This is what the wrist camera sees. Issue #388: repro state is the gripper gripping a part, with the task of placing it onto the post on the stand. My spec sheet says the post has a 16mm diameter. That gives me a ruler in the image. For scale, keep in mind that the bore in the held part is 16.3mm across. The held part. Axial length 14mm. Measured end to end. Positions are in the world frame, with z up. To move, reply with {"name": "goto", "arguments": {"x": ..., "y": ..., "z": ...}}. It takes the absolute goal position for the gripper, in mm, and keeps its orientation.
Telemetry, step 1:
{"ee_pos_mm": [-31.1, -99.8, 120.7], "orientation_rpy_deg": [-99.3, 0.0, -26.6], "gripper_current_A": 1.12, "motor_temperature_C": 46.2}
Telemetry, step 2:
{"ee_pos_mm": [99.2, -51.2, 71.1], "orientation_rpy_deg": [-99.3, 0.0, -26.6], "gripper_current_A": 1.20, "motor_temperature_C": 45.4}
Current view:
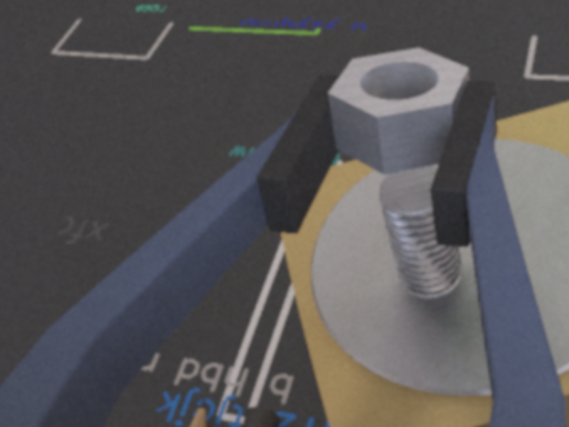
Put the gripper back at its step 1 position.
{"name": "goto", "arguments": {"x": -31.1, "y": -99.8, "z": 120.7}}
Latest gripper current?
1.20 A
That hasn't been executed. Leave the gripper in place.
{"name": "goto", "arguments": {"x": 99.2, "y": -51.2, "z": 71.1}}
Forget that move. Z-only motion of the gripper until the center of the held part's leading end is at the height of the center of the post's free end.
{"name": "goto", "arguments": {"x": 99.2, "y": -51.2, "z": 59.6}}
